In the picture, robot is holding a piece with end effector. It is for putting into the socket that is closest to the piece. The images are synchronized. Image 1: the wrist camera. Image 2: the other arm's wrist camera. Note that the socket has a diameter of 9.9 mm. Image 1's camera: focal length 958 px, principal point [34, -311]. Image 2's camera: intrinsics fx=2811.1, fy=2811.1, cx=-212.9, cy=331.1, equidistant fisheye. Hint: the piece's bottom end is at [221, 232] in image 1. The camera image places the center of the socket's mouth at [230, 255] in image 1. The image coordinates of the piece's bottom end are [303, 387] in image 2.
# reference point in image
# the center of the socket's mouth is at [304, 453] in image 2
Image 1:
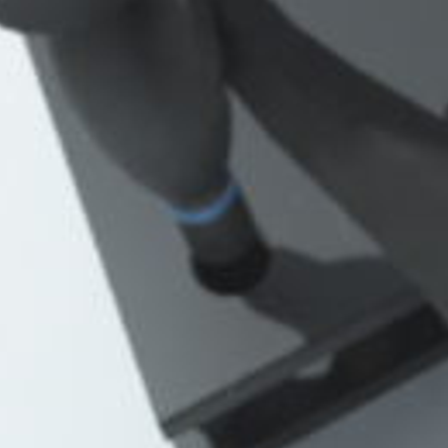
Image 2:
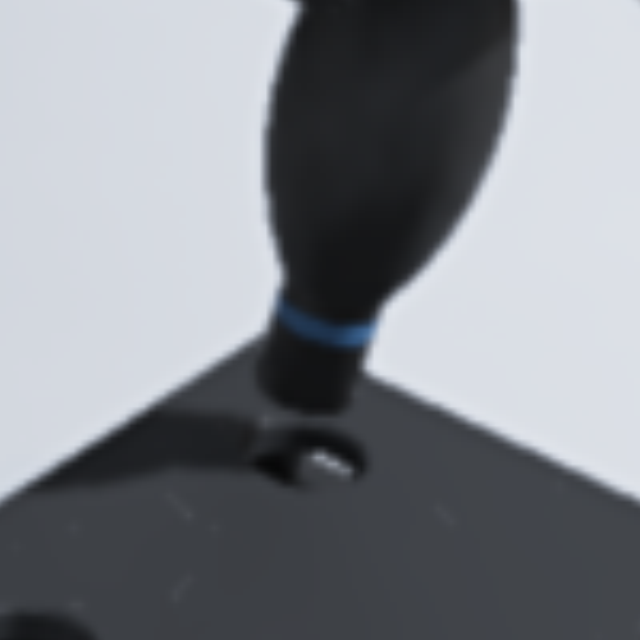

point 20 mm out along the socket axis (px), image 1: [183, 141]
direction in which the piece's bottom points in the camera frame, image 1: [0.41, 0.87, 0.28]
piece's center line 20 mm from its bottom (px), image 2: [368, 172]
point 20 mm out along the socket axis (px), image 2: [343, 237]
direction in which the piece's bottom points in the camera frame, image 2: [-0.16, 0.83, 0.53]
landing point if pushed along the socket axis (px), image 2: [292, 447]
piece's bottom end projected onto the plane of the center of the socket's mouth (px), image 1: [234, 263]
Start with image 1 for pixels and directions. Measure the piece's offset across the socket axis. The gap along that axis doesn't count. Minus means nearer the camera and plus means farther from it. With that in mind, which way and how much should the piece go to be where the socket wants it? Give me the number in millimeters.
+1 mm
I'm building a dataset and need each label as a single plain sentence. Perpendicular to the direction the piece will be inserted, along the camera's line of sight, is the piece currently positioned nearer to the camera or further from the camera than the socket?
It is positioned nearer to the camera.
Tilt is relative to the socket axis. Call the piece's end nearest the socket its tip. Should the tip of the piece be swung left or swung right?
It should be swung left.
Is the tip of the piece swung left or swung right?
It's swung right.
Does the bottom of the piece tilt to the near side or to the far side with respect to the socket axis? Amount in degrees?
5 deg to the near side
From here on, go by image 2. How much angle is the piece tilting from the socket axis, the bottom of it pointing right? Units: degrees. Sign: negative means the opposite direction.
-6
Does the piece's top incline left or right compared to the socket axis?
right
